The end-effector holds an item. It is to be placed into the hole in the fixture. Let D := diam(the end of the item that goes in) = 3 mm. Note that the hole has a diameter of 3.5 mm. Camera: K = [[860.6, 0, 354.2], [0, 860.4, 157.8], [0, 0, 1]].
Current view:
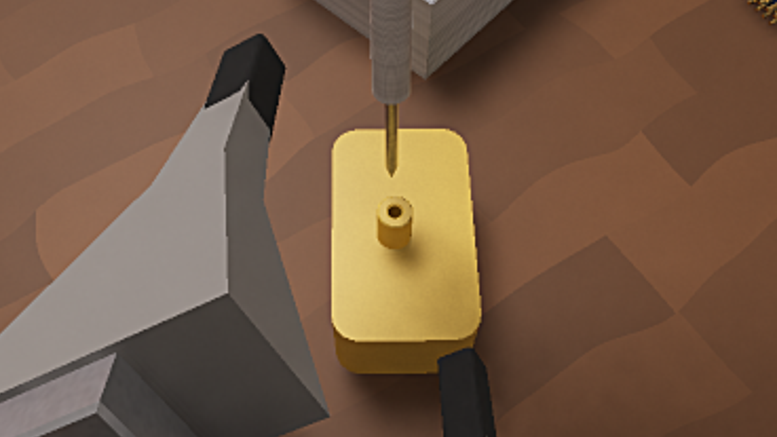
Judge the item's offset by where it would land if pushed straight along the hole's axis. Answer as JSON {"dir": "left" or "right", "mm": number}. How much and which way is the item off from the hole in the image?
{"dir": "left", "mm": 1.3}
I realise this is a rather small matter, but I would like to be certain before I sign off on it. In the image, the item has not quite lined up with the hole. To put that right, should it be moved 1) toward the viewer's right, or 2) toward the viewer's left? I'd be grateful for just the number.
1
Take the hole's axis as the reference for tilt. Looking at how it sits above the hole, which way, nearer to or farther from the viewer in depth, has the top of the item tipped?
Away from the viewer
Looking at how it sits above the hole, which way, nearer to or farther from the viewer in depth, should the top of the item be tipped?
Toward the viewer
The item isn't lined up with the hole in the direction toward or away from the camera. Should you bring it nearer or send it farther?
Nearer
